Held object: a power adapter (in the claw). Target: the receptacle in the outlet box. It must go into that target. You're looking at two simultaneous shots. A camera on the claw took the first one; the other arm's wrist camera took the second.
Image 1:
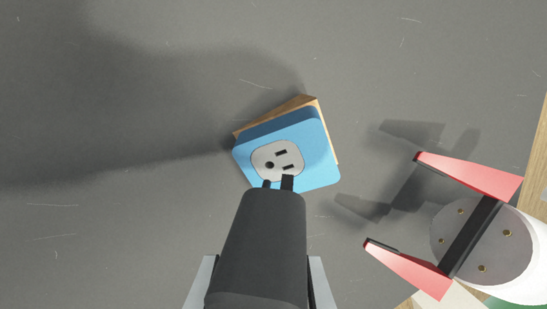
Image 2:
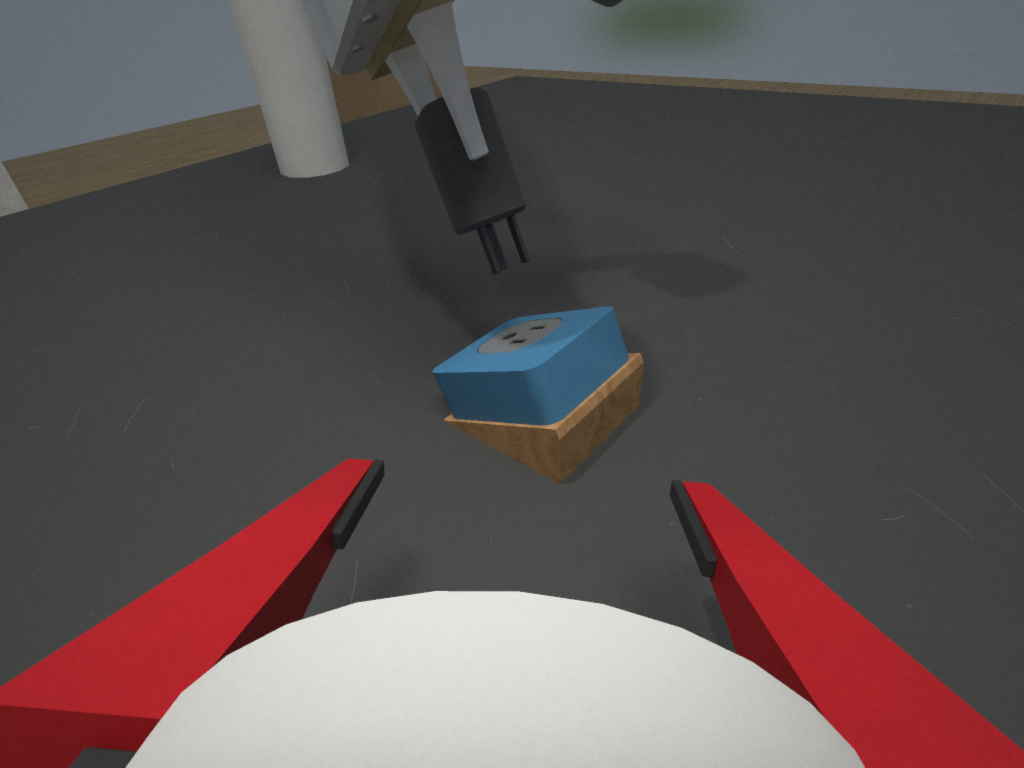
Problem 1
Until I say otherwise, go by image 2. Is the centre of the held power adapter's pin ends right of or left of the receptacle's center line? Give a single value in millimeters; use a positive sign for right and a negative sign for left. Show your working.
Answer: Tip at (507, 268), receptacle at (519, 335)
Gap along the axis ≈ 26.9 mm
Pushed straight in, it lands at (531, 330)
Its miss has a component of 13.2 px right
Scale that way ≈ 2.43 px/mm
Offset = 13.2 / 2.43 = 5.4 mm
Answer: 5.4
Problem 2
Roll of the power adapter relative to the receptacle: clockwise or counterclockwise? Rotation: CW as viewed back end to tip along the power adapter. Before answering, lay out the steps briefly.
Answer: Across its tip, its midline runs from (491, 275) to (523, 262)
Matched to the receptacle, that would run from (495, 274) to (519, 263)
So it's rolled about 26° clockwise
Answer: Clockwise
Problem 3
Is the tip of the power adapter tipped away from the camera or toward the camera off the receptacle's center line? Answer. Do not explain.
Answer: Toward
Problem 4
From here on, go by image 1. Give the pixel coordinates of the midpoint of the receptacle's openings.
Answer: (277, 162)
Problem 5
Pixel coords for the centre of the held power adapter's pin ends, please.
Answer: (277, 183)
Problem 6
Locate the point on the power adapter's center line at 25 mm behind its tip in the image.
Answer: (271, 218)
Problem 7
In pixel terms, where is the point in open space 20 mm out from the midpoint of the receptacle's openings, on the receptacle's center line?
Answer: (276, 182)
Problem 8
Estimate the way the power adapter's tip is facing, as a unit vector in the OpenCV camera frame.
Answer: [0.12, -0.51, 0.85]
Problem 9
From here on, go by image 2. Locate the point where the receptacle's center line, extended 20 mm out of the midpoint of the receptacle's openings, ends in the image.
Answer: (501, 290)
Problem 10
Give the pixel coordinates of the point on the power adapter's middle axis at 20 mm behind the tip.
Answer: (490, 219)
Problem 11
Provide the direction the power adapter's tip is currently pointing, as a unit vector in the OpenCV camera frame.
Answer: [0.34, 0.90, 0.25]
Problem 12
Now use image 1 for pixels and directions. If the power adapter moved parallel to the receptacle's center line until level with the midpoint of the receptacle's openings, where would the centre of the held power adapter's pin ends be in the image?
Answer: (279, 156)
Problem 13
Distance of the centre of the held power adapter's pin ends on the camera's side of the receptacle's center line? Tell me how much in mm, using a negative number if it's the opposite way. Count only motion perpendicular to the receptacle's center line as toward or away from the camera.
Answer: 5.4
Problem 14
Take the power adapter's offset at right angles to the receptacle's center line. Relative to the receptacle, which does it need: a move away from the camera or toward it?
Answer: away
